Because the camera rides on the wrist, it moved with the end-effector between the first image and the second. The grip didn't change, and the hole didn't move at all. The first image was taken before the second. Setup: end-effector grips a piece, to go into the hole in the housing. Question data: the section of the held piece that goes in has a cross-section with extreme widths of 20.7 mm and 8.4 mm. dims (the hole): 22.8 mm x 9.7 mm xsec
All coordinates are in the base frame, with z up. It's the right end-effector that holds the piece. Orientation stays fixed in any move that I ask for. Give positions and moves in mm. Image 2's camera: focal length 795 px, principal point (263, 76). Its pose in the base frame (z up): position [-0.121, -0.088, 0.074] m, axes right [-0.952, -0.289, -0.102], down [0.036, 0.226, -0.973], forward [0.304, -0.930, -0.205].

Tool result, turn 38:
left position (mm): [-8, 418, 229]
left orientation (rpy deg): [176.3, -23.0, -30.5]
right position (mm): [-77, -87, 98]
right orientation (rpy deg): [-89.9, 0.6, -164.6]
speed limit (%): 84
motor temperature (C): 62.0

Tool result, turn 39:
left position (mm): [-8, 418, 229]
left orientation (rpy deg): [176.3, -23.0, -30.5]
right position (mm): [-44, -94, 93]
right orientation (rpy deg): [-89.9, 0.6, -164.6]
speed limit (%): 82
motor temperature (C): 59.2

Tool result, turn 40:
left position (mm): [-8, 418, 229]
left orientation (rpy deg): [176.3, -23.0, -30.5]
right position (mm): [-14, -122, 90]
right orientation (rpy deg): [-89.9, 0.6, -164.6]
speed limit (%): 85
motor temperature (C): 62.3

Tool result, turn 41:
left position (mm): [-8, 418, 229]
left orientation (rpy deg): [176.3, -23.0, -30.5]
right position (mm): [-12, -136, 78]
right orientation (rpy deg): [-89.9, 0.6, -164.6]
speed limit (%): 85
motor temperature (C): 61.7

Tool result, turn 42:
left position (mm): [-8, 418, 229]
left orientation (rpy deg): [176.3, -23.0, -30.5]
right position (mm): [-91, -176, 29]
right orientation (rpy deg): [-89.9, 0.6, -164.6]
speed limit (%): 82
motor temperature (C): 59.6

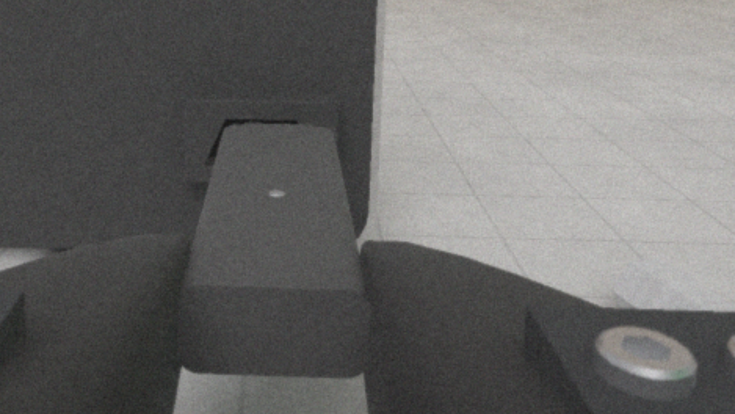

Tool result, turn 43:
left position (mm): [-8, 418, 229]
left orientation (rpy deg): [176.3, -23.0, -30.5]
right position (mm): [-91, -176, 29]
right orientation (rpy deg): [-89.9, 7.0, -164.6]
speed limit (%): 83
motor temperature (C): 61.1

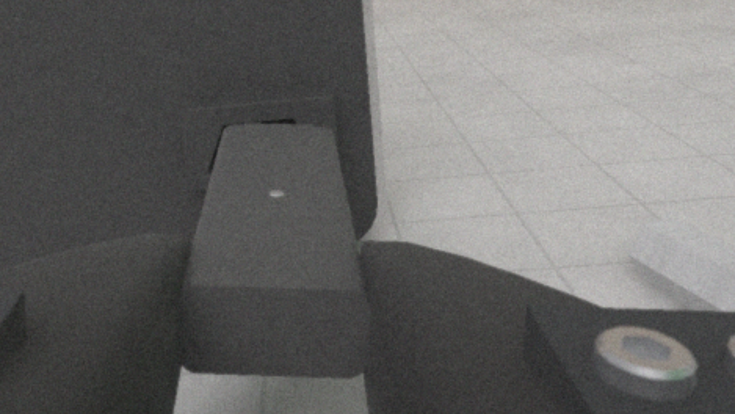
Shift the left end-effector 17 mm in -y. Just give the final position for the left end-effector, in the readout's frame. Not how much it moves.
[-8, 401, 229]
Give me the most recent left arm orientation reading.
[176.3, -23.0, -30.5]
